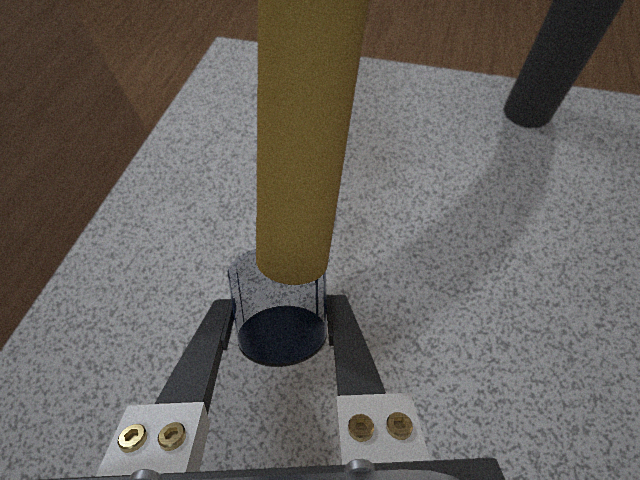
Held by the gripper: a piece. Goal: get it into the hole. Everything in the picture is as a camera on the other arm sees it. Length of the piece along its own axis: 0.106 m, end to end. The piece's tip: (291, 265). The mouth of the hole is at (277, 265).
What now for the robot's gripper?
Swing the piece's rear end 6 deg to the left and 11 deg further from the camera, pivoting on its tip. Move the piece 4.2 mm to the left and 7.1 mm further from the camera. Then guide it straight in.
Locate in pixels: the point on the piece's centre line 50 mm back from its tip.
(307, 71)
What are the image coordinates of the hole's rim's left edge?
(236, 269)
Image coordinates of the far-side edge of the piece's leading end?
(290, 248)
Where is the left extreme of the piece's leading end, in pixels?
(263, 265)
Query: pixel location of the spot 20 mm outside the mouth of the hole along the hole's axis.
(272, 202)
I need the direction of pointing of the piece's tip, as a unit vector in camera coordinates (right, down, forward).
[-0.11, 0.81, 0.58]
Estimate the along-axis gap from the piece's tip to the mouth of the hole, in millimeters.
3.7 mm
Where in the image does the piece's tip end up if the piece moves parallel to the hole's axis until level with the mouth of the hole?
(292, 277)
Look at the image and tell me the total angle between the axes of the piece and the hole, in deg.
13 deg
